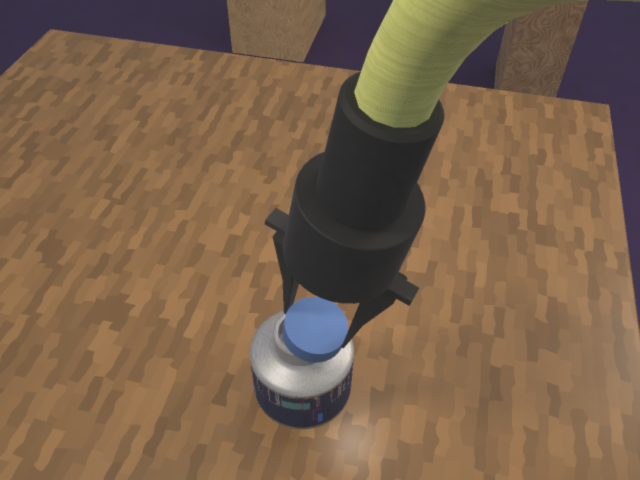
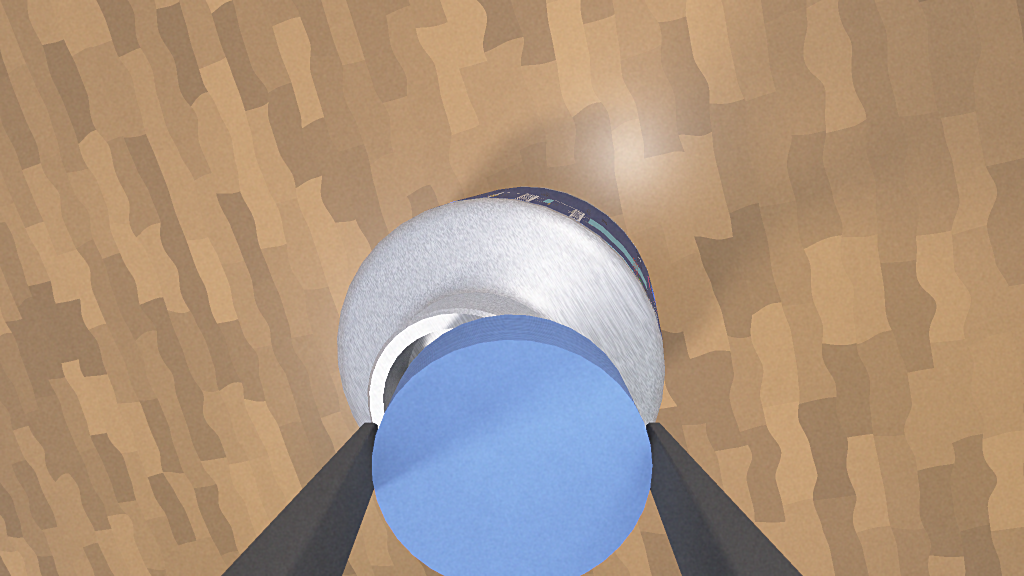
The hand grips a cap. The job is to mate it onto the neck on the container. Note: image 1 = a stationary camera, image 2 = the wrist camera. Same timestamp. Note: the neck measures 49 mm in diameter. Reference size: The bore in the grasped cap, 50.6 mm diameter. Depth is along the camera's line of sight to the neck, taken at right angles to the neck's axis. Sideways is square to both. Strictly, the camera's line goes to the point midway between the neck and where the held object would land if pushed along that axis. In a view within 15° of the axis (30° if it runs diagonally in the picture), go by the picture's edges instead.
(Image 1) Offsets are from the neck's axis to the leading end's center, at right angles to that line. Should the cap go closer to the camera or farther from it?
Farther
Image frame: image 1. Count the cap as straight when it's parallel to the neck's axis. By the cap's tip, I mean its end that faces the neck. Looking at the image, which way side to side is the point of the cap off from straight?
Left
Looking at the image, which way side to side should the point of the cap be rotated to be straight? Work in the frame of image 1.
Right
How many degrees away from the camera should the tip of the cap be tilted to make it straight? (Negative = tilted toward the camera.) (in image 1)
-6.4°
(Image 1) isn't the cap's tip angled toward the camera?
no
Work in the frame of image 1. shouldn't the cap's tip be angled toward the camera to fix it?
yes
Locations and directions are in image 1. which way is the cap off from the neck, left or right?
right
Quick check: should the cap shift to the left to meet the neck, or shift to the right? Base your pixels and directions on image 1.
It should shift to the left.
